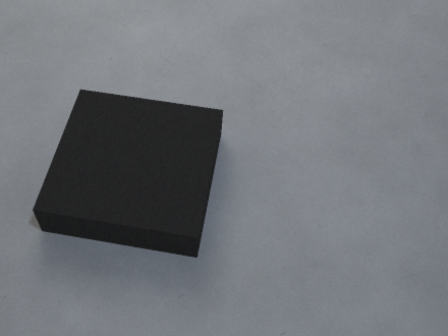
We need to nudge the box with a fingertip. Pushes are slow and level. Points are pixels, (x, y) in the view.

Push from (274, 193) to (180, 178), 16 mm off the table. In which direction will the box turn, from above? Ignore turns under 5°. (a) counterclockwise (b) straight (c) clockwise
b
